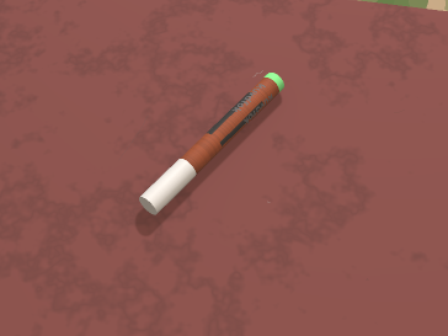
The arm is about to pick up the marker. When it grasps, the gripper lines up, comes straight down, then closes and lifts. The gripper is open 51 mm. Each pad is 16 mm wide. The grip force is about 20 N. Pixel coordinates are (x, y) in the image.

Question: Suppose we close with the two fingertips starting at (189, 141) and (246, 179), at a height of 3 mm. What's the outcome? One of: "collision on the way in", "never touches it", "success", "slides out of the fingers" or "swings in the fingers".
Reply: success
